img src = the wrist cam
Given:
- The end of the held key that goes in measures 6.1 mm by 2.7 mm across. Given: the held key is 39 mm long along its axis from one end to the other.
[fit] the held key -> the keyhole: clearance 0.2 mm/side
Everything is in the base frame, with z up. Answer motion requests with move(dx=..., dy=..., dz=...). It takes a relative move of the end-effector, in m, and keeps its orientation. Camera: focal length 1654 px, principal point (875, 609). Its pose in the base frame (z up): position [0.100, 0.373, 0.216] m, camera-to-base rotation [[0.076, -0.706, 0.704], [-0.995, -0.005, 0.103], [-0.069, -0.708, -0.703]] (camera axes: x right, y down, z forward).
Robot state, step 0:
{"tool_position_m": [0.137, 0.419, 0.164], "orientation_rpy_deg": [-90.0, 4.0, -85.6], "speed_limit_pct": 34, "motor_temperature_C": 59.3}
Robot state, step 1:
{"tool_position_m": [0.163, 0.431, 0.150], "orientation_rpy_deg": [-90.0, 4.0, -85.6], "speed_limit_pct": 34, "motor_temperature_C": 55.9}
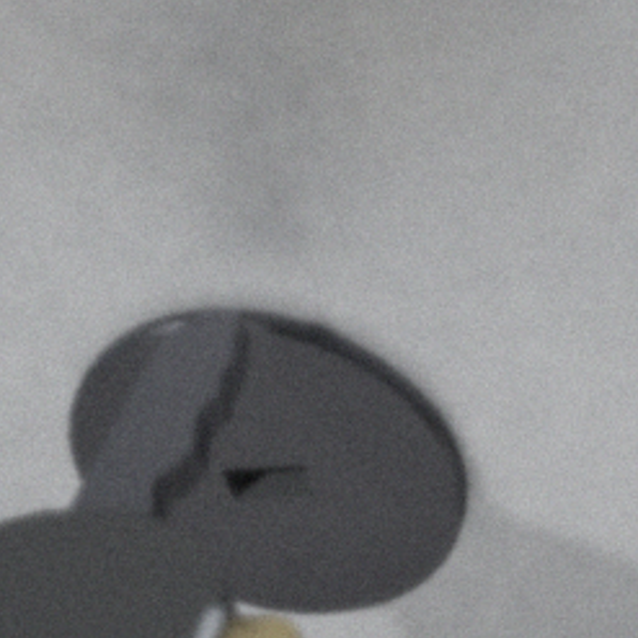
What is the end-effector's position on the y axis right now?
0.431 m
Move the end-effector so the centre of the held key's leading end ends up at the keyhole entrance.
move(dx=0.003, dy=0.004, dz=-0.017)
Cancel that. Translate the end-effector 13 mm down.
move(dx=0.000, dy=0.000, dz=-0.013)
